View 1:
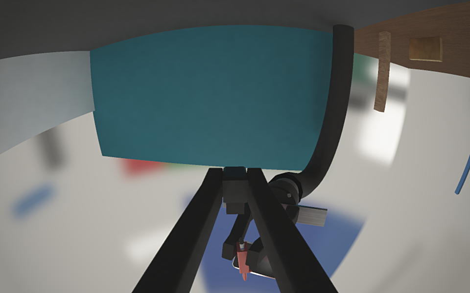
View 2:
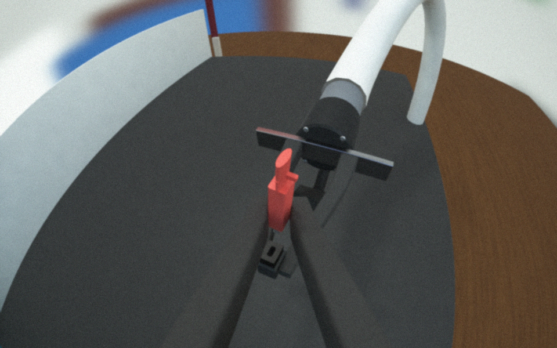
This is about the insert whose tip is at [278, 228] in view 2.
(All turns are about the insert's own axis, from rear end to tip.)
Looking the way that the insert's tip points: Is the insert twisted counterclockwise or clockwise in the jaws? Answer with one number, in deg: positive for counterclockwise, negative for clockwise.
-26
